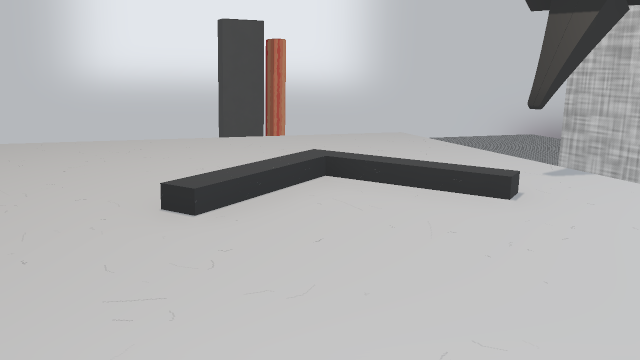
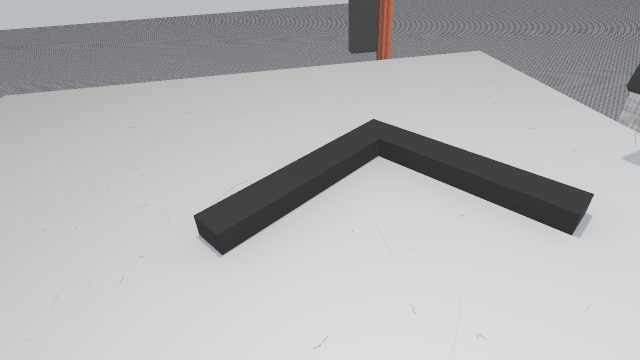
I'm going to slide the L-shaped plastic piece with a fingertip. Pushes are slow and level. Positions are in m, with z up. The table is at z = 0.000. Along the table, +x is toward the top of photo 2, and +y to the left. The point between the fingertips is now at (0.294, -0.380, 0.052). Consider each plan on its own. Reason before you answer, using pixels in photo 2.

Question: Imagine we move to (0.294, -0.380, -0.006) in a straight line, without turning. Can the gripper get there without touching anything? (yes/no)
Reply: Path of the gripper's tip: (634, 91) to (599, 169)
Height above the table: 0.052 m to -0.006 m
After 0.051 m, a finger hits the table at (598, 158).
Answer: no

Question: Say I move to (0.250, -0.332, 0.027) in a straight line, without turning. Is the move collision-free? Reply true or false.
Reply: Path of the gripper's tip: (634, 91) to (584, 164)
Height above the table: 0.052 m to 0.027 m
Nothing is in the way.
Answer: true

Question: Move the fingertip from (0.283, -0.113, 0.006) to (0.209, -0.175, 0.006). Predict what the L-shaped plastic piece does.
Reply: Center of mass: (381, 173)
Path: (229, 176) to (315, 249)
Looking along the push, its line passes 0.079 m right of the center of mass.
Pushing on the right turns it counterclockwise.
Answer: It slides, and turns counterclockwise by about 35° (seen from above).

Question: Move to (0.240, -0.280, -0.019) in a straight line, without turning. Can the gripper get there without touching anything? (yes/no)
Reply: Path of the gripper's tip: (634, 91) to (483, 237)
Height above the table: 0.052 m to -0.019 m
After 0.087 m, a finger hits the L-shaped plastic piece at (542, 187).
Answer: no

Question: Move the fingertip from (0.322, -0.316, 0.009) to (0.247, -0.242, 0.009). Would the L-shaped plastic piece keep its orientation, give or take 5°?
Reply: Center of mass: (381, 173)
Path: (499, 135) to (426, 197)
Looking along the push, its line passes 0.038 m left of the center of mass.
Pushing on the left turns it clockwise.
Answer: No.
